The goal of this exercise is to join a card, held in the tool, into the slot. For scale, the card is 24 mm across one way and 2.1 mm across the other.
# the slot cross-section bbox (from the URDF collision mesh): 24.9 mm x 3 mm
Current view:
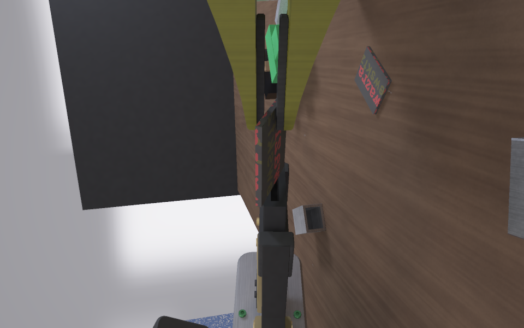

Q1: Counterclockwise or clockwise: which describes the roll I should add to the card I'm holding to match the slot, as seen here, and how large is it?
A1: Counterclockwise, 21°.
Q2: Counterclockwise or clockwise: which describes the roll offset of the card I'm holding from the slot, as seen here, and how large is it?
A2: Clockwise, 21°.
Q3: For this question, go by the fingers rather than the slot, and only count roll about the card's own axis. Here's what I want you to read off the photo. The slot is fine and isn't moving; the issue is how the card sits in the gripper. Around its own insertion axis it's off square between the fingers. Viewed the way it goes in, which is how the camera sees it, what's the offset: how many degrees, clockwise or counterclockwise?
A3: 21 degrees clockwise
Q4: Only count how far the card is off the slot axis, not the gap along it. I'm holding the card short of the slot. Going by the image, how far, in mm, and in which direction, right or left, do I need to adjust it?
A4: 1 mm, right
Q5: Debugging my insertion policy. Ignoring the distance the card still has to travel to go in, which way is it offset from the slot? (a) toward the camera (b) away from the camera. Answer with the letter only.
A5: a
